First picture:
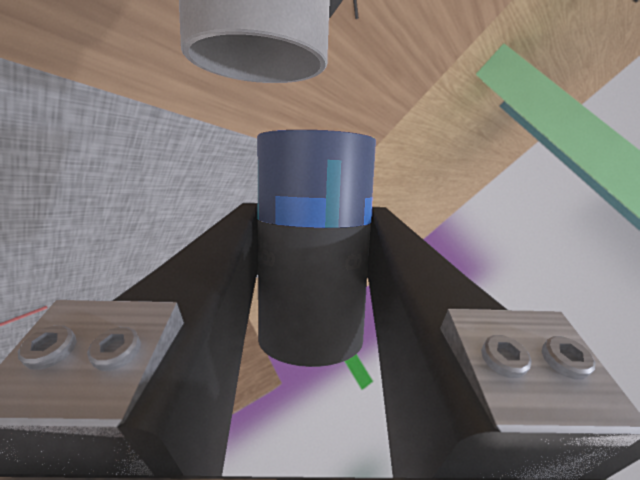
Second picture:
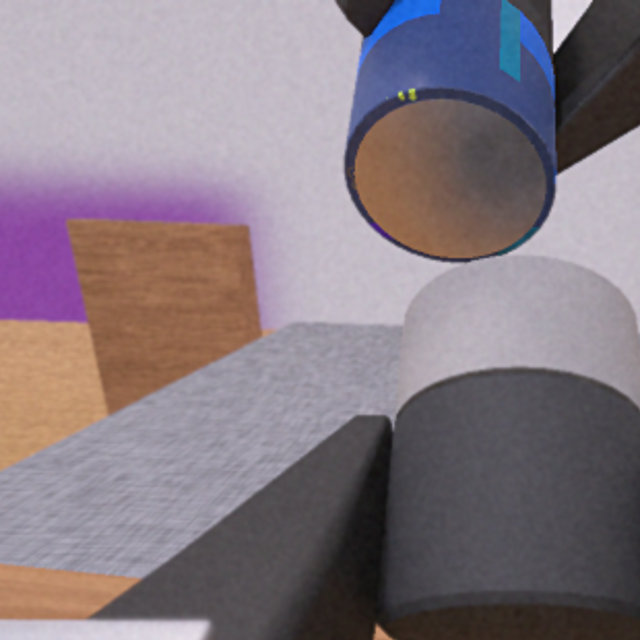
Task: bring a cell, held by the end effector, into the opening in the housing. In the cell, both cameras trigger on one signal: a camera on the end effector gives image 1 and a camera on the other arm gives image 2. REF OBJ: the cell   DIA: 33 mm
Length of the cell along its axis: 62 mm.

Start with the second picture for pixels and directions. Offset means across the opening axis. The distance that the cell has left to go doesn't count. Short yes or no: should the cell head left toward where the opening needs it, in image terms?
No

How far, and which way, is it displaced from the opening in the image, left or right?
12 mm left

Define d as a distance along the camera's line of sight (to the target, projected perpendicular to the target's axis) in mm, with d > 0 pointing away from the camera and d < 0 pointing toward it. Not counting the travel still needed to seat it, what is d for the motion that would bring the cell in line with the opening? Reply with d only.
12

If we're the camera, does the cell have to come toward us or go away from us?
away from us
